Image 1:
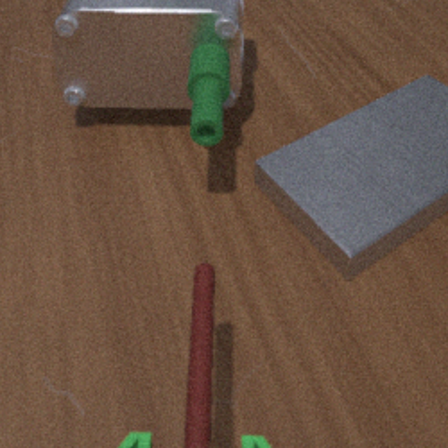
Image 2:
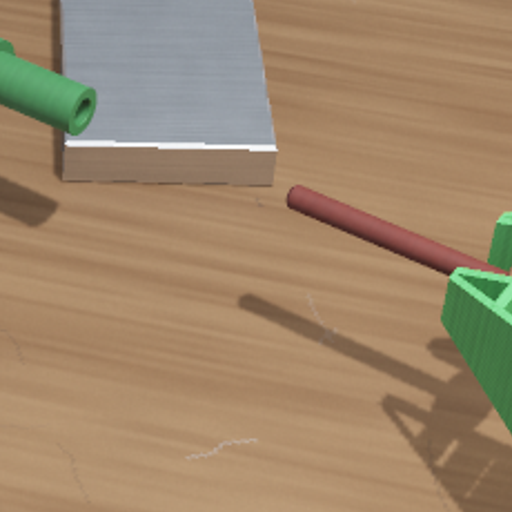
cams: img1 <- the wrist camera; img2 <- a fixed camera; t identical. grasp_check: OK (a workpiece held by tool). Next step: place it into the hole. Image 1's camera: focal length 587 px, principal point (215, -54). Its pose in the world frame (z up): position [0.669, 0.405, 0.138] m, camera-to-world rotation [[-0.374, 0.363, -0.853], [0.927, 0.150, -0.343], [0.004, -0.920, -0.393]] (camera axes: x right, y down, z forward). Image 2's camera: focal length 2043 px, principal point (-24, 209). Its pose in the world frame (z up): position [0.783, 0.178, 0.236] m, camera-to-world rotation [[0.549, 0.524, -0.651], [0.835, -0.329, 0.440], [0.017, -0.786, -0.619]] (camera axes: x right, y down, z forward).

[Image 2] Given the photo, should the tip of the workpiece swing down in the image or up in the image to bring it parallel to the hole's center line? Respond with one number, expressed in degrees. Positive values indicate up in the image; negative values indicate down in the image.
0
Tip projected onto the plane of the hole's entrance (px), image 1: (210, 133)
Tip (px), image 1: (204, 267)
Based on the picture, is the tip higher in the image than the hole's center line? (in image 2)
Yes
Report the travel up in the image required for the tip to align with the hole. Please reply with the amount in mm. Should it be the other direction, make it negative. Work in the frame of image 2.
-1
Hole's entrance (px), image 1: (206, 133)
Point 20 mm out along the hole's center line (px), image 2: (181, 153)
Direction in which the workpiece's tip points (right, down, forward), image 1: [0.02, -0.39, 0.92]
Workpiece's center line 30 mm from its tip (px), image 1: (197, 436)
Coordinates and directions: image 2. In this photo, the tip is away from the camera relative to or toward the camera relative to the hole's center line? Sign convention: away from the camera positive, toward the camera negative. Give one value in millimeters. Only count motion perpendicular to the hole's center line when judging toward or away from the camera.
1
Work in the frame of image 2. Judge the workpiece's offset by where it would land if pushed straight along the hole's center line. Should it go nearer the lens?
Yes
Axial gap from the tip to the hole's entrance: 40 mm
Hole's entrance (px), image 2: (82, 112)
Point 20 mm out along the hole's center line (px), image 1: (203, 190)
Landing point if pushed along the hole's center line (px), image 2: (86, 109)
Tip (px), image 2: (290, 194)
